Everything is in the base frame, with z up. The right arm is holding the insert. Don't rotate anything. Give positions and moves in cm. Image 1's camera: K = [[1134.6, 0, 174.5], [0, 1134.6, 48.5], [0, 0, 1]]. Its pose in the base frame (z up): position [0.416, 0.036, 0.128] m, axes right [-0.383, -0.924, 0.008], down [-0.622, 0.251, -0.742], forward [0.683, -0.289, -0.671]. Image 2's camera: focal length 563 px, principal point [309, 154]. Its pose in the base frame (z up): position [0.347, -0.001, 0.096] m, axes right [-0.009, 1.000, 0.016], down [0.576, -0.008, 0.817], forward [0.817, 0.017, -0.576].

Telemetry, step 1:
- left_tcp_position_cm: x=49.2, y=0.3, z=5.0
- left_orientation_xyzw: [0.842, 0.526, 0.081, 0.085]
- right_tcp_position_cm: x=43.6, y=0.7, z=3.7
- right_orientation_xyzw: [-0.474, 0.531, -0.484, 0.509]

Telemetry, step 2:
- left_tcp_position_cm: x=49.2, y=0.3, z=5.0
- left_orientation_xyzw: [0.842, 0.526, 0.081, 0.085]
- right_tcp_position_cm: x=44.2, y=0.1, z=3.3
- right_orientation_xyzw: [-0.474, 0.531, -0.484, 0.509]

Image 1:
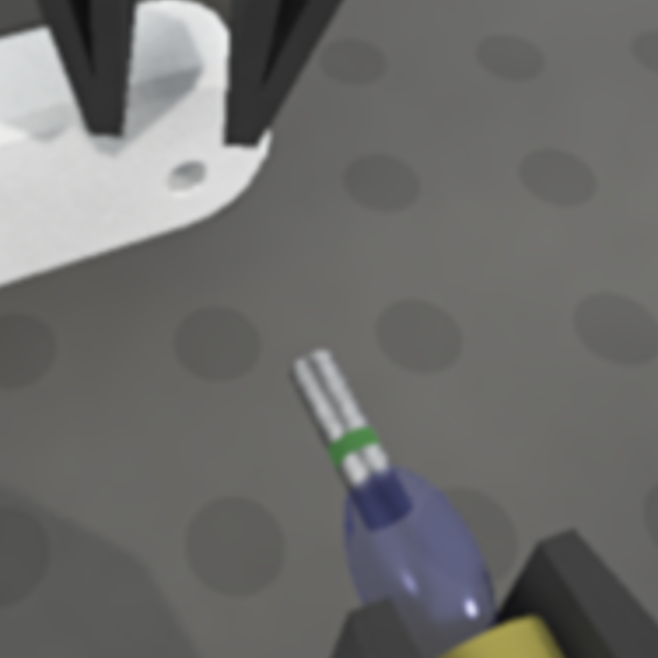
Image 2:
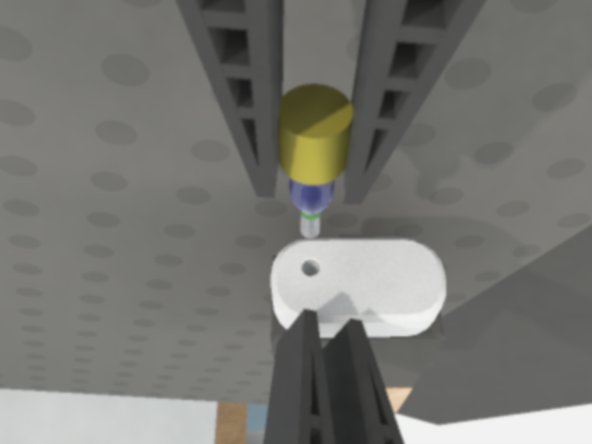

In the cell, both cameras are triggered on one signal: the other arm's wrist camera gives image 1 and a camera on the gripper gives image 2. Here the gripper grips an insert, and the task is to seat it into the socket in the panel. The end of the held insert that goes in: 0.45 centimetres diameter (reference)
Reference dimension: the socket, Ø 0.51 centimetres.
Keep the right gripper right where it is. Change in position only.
x=0.0, y=0.0, z=0.0
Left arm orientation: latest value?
[0.842, 0.526, 0.081, 0.085]
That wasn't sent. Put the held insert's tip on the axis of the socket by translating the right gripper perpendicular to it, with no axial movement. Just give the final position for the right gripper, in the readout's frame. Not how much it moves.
x=44.2, y=0.2, z=3.0
